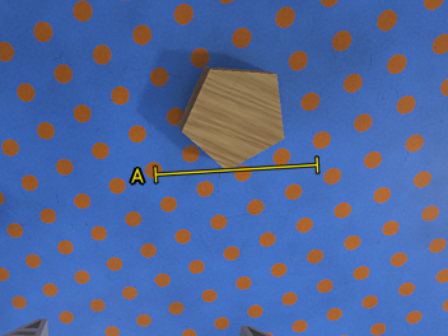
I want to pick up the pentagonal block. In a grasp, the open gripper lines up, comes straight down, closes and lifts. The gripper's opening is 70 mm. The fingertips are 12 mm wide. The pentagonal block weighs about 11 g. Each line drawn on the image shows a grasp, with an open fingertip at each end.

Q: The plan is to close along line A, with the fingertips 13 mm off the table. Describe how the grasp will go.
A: A finger catches its edge, and pushes it aside.
